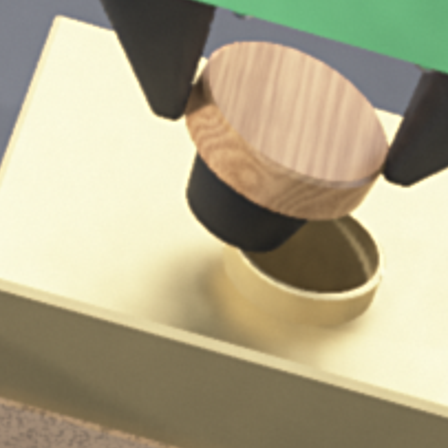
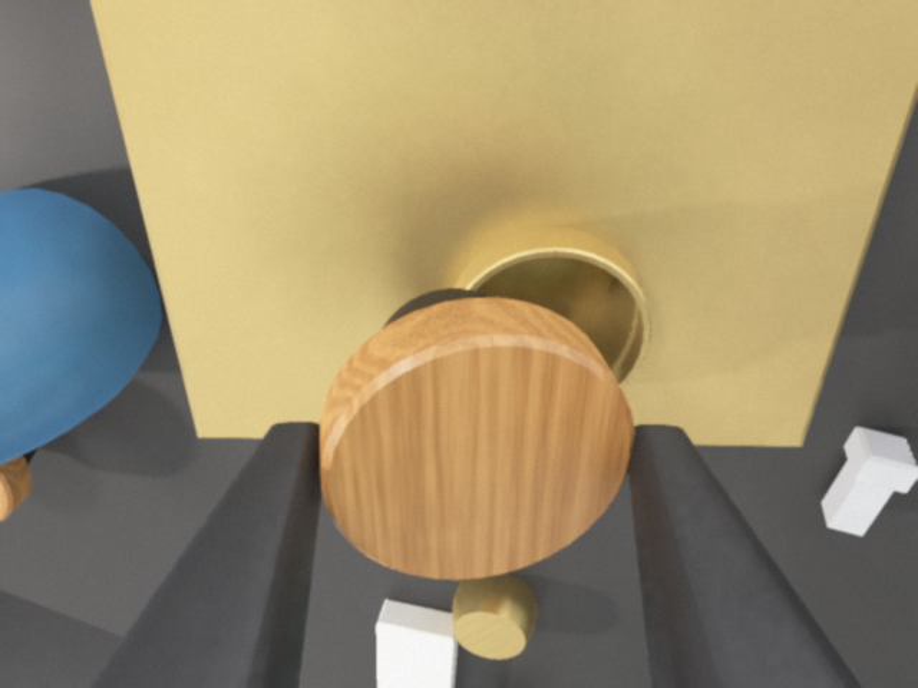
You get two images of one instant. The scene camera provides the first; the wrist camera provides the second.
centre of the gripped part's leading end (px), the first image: [237, 210]
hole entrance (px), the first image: [309, 243]
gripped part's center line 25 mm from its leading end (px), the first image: [289, 125]
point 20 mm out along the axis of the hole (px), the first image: [335, 171]
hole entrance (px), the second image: [549, 340]
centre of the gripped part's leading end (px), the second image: [448, 353]
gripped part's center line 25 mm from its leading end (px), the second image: [477, 452]
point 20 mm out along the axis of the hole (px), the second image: [559, 416]
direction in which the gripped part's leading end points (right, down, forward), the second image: [-0.17, -0.54, 0.83]
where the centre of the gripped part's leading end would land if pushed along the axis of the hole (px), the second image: [448, 341]
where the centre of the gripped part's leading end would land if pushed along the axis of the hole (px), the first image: [233, 222]

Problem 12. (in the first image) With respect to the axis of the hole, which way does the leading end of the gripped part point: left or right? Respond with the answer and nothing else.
left

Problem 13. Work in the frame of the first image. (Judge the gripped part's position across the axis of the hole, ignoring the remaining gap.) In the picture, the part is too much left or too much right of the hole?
Too much left

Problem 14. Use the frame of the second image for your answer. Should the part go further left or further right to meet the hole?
right

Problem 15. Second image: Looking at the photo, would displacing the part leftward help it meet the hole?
No
